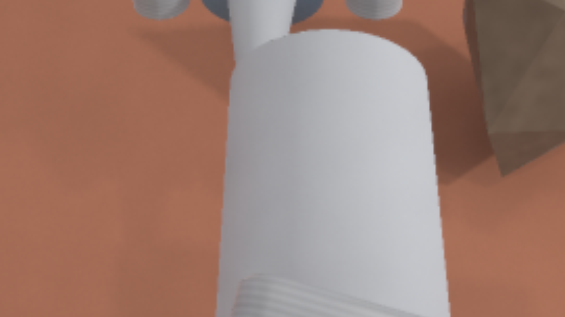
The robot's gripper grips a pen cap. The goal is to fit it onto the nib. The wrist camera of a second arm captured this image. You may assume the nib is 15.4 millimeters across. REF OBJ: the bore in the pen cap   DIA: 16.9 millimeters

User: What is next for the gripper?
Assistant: Tilt the pen cap's back end 4° away from the camera, pivoting on its leading end. Shift the pen cap 7.3 mm left and 0.7 mm towards the camera. Then guide it straight on.
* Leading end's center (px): [328, 85]
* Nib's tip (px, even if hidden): [258, 72]
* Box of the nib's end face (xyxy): [236, 61, 280, 83]
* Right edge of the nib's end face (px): [280, 73]
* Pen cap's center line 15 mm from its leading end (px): [330, 219]
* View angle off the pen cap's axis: 57°
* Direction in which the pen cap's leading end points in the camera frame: [0.03, -0.78, 0.63]
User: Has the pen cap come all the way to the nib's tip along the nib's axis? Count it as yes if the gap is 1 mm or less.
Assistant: Yes
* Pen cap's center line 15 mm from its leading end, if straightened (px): [328, 224]
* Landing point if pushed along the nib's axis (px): [328, 77]
